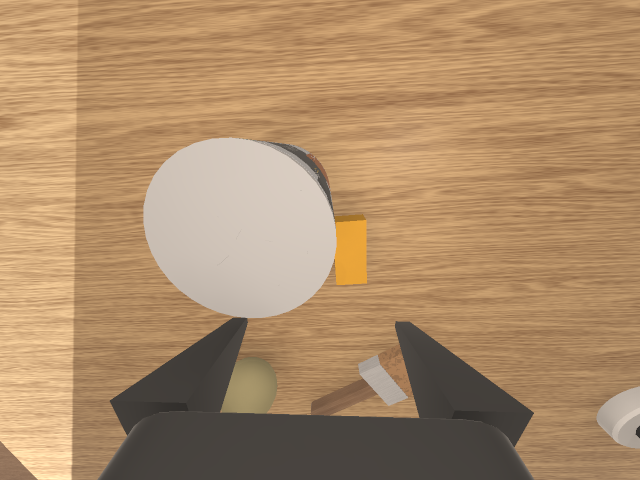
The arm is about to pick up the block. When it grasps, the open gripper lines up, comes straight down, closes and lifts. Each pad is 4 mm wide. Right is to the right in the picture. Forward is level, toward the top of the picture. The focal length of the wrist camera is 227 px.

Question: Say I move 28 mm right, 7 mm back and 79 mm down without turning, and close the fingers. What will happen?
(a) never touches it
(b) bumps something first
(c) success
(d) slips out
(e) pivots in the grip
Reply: c

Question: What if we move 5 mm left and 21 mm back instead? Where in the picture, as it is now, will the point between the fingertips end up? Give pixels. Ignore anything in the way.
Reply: (312, 349)

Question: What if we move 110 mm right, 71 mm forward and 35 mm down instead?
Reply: (512, 184)

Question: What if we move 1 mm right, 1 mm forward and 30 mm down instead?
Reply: (322, 289)

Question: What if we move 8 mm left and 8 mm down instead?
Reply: (308, 312)

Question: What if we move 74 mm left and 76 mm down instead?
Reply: (238, 259)

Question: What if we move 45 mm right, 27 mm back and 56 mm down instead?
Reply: (376, 300)

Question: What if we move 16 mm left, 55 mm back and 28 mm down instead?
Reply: (300, 352)
